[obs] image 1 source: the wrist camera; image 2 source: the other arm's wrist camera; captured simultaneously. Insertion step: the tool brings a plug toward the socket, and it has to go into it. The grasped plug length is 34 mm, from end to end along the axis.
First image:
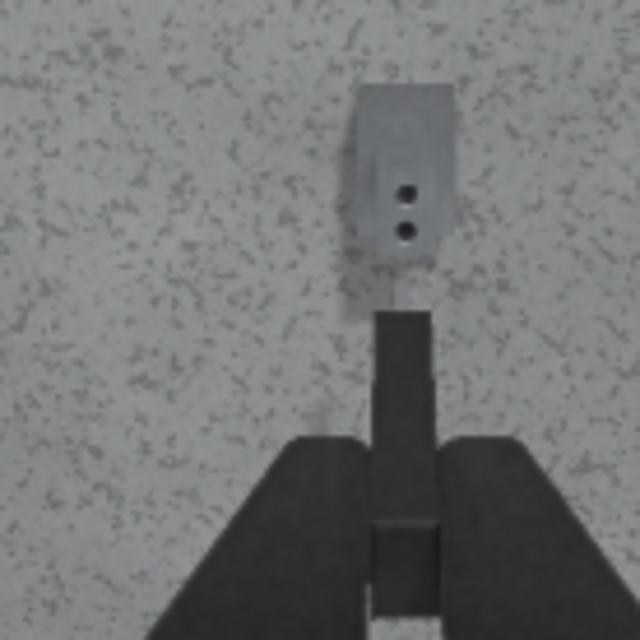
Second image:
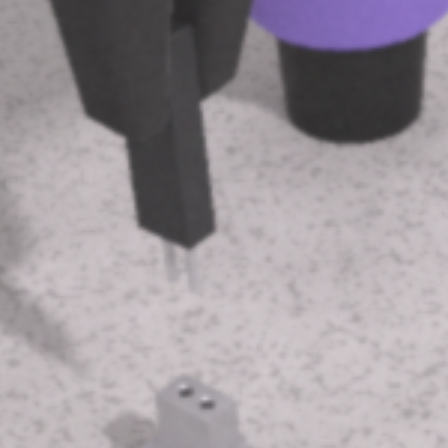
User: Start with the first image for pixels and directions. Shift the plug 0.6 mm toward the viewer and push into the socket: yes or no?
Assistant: No. Tilt the plug's tail end 2 degrees toward the viewer, pivoting on its tip. Then make that move, and slide it straight in.
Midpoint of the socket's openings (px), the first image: (406, 214)
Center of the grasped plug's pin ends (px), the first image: (401, 306)
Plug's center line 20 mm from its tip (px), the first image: (403, 448)
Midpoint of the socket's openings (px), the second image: (195, 397)
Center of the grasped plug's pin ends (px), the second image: (184, 284)
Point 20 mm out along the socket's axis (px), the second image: (183, 260)
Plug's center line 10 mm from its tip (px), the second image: (174, 212)
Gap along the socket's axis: 16.0 mm
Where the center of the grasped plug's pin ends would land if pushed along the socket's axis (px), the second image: (194, 393)
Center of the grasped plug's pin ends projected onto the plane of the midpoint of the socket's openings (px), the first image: (402, 221)
